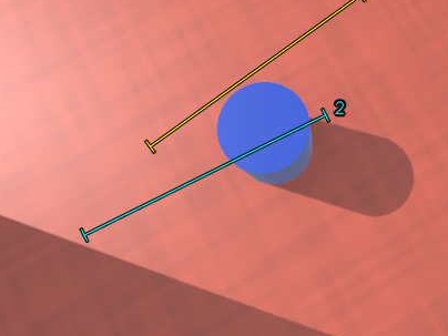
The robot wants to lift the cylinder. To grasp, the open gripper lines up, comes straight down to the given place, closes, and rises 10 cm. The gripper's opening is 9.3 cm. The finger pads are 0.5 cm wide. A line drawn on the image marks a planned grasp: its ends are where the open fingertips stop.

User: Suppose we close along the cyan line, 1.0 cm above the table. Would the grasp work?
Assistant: Yes
